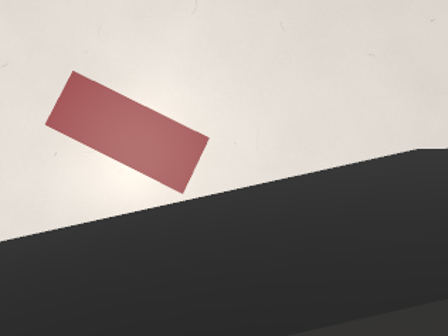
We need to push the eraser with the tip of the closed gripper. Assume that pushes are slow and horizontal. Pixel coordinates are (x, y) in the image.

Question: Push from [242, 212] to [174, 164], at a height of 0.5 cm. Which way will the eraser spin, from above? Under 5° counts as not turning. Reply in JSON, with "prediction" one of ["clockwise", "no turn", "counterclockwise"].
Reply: {"prediction": "no turn"}
